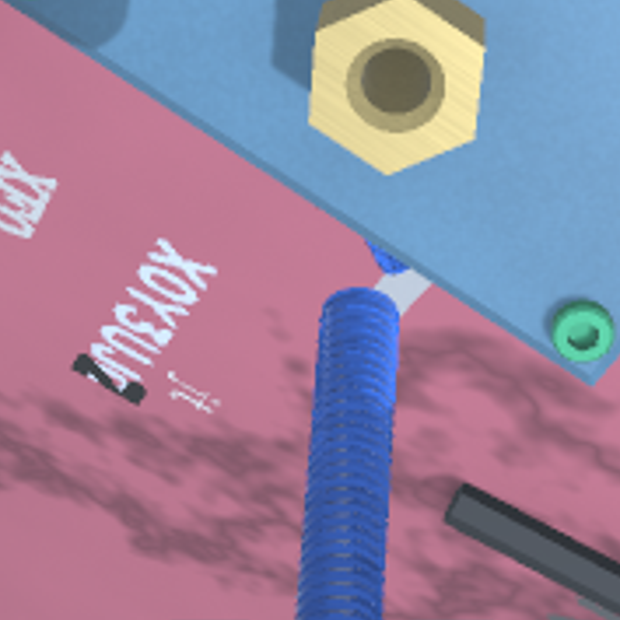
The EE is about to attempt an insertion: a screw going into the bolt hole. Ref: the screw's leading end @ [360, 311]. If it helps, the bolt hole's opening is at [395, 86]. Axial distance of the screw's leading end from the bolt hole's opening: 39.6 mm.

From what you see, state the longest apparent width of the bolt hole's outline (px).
71 px
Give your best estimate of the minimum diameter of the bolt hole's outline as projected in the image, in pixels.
66 px
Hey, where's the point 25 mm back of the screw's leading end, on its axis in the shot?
[340, 590]
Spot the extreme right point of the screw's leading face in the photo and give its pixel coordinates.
[398, 315]
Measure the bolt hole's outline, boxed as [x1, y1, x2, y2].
[360, 52, 431, 119]
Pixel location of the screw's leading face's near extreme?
[364, 285]
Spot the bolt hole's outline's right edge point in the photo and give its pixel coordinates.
[430, 90]
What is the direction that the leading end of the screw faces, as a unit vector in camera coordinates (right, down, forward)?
[0.06, -0.74, 0.67]
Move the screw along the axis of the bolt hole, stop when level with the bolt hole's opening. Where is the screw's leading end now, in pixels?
[386, 120]
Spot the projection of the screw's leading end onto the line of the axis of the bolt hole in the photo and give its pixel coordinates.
[370, 271]
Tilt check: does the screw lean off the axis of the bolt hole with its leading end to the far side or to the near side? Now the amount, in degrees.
Near side, 22 degrees
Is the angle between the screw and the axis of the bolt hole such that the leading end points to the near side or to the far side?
Near side
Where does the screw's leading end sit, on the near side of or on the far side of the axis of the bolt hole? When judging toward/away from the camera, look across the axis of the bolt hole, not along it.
Far side
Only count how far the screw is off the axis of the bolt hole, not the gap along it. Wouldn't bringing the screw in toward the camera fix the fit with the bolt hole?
Yes
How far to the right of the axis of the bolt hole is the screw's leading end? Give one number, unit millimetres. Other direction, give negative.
0
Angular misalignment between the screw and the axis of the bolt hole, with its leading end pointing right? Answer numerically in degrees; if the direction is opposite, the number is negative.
-3
